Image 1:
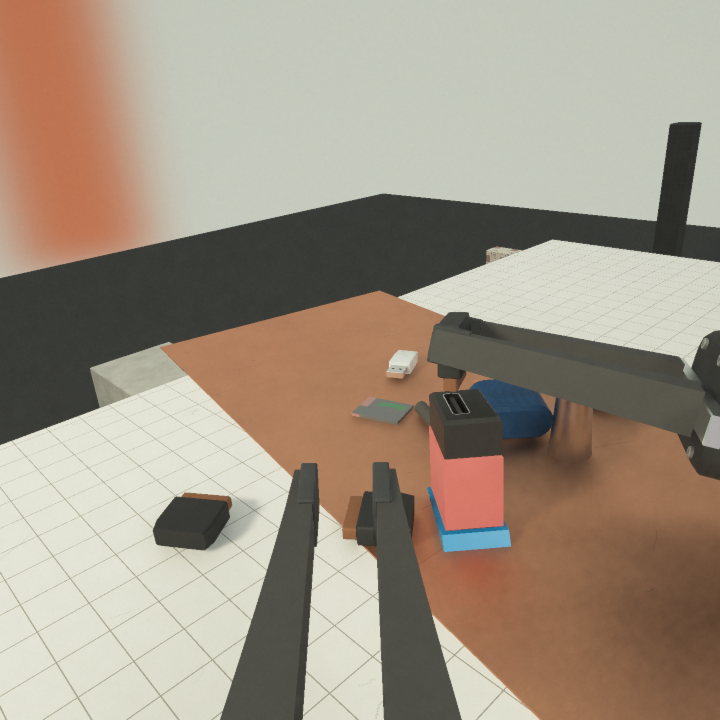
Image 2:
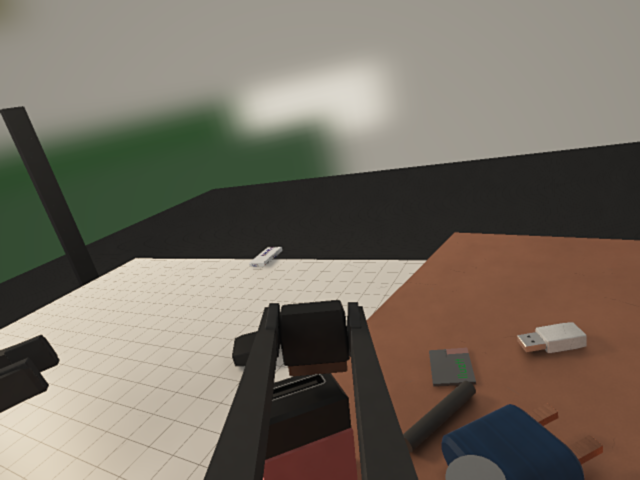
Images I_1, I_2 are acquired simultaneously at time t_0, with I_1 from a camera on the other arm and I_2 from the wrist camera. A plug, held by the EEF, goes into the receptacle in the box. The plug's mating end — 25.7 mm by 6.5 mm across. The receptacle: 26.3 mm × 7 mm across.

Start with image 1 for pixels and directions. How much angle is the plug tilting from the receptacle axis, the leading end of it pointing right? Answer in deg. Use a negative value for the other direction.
0
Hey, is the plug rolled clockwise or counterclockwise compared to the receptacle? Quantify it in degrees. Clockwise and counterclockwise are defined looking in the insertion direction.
Clockwise, 22°
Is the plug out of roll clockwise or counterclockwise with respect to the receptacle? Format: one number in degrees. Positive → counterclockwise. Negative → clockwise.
-22
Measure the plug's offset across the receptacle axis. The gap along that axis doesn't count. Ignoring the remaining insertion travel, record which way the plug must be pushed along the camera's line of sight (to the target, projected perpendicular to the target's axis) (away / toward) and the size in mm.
Toward, 11 mm
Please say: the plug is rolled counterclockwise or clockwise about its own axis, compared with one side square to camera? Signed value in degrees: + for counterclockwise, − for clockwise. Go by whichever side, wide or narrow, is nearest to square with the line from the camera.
-11
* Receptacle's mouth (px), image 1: (455, 403)
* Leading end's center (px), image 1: (455, 382)
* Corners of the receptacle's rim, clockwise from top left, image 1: (443, 394), (457, 393), (469, 413), (453, 414)
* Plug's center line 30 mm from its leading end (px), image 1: (453, 320)
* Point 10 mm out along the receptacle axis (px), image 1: (455, 382)
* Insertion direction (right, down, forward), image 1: [0.07, 0.95, 0.29]
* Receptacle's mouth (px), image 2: (295, 387)
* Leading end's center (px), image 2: (318, 370)
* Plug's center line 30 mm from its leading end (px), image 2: (310, 309)
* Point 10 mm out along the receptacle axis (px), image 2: (292, 367)
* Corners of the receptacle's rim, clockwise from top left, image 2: (264, 391), (319, 373), (325, 382), (268, 401)
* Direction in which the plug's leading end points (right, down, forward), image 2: [0.10, 0.95, 0.29]
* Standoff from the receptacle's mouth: 6 mm
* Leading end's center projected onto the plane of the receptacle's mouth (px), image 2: (319, 382)
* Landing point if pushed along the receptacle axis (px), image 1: (455, 394)
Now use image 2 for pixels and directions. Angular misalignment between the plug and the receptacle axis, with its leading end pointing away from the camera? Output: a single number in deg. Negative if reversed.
0
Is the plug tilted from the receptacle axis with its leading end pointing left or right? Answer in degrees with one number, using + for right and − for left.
0
